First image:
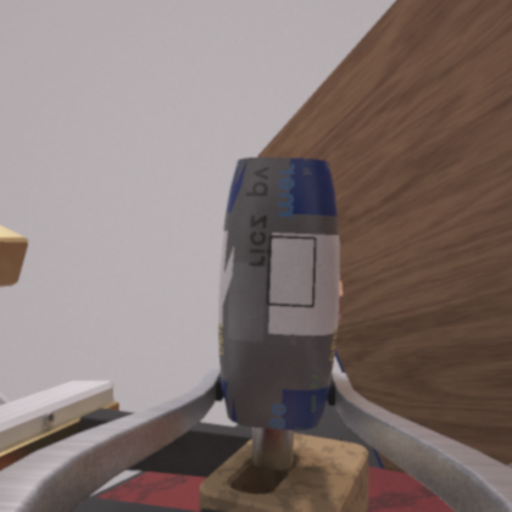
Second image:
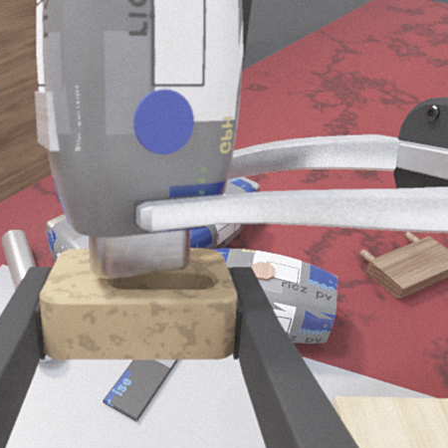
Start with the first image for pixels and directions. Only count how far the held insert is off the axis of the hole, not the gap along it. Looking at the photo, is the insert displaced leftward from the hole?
No

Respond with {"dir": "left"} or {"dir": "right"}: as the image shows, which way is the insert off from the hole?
{"dir": "right"}

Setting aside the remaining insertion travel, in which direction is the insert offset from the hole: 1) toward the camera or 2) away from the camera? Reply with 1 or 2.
2

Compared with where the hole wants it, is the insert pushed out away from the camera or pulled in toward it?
Pushed out

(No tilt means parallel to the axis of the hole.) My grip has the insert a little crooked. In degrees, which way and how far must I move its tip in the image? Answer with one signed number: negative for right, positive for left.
-2°

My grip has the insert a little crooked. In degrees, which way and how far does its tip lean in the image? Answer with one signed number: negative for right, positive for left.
2°

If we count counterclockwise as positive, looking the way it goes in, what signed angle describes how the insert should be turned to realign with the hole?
-20°
